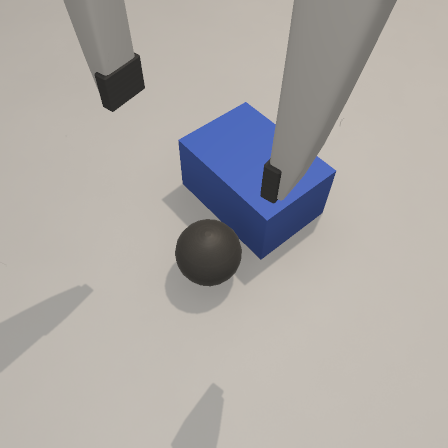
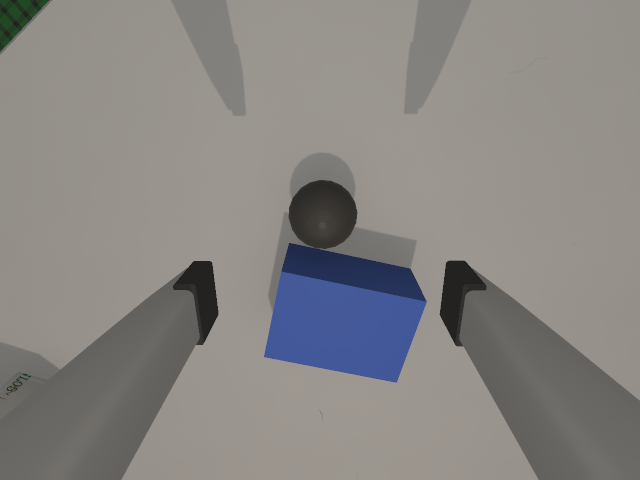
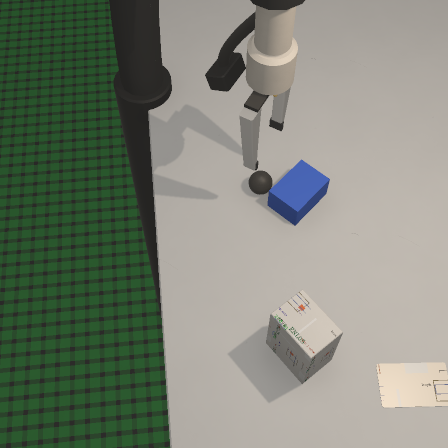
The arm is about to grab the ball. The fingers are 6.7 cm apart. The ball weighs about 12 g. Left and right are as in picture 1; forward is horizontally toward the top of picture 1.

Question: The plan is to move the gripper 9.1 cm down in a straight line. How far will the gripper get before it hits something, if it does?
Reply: All the way
